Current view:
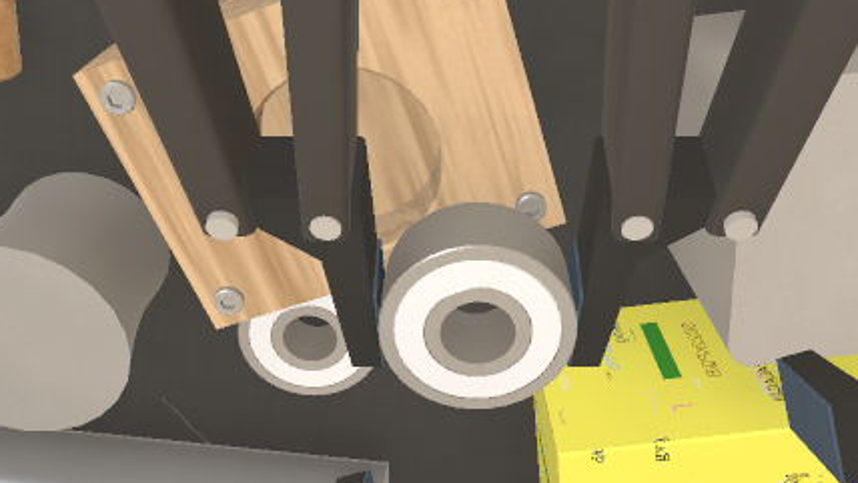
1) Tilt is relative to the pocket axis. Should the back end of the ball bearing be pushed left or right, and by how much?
Right, 2°
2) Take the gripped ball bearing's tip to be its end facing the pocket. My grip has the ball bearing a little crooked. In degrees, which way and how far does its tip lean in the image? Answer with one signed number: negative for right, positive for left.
-2°
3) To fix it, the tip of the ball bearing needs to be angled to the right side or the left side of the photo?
It needs to be angled to the left side.
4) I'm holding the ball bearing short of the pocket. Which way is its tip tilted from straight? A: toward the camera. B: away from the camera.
A
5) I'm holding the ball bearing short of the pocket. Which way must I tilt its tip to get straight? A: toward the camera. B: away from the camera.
B
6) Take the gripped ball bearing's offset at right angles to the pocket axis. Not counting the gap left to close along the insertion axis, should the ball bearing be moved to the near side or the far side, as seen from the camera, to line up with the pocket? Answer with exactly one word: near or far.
near
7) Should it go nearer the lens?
Yes
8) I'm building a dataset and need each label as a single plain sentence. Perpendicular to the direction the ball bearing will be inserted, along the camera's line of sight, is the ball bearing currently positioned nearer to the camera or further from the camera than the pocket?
It is positioned further from the camera.
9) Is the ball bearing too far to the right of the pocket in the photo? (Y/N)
Y
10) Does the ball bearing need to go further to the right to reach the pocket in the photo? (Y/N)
N
